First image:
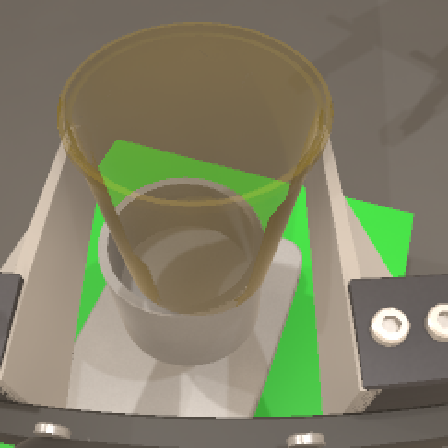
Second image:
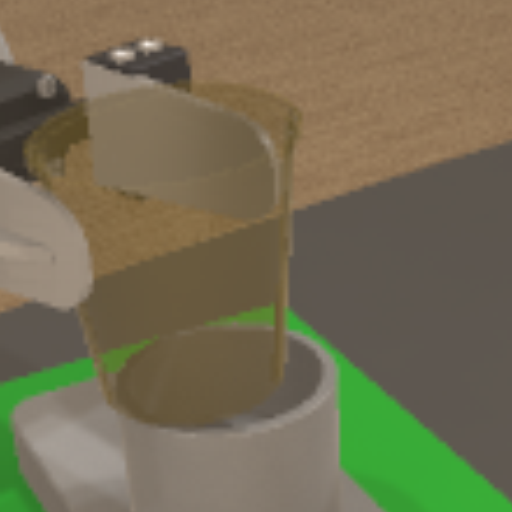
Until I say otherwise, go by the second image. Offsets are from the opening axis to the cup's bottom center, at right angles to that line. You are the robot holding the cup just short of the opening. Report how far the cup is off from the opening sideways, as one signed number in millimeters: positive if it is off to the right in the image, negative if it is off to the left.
-6.7 mm

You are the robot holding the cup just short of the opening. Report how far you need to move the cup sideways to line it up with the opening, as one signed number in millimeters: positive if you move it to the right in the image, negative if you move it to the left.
+6.7 mm

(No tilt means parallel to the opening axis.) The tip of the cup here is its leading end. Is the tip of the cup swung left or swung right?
It's swung right.
